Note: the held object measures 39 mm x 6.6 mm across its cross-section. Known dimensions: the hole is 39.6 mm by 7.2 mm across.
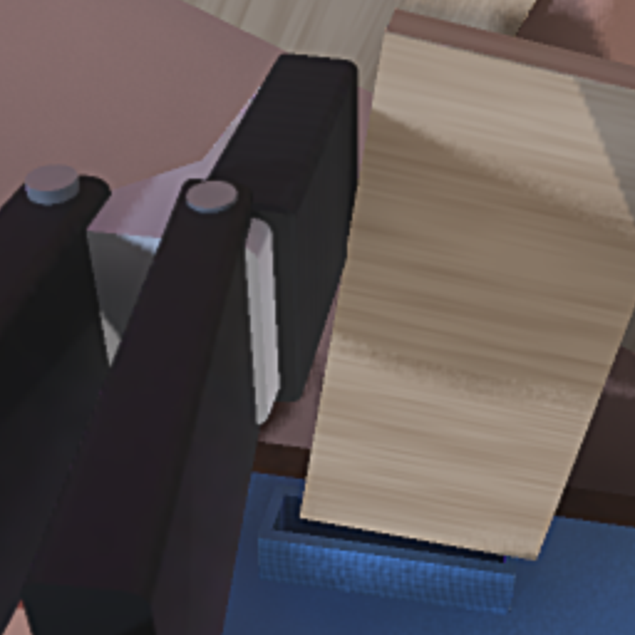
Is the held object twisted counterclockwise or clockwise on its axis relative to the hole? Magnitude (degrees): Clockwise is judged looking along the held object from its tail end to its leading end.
Counterclockwise, 2 deg

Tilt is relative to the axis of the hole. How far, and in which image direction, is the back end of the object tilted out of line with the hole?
6° to the right

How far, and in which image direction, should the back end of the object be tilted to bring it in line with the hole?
6° to the left

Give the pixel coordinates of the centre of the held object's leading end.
(421, 523)

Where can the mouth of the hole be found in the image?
(393, 528)

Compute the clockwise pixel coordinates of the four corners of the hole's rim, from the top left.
(284, 494), (509, 527), (505, 563), (271, 529)

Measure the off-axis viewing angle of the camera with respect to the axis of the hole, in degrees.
37 deg

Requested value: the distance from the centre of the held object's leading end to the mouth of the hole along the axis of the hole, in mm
6.2 mm

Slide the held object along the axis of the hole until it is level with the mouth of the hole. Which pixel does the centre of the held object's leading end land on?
(419, 546)

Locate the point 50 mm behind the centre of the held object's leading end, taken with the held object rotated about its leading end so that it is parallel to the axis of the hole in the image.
(447, 292)

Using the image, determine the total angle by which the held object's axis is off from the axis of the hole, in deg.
6 deg
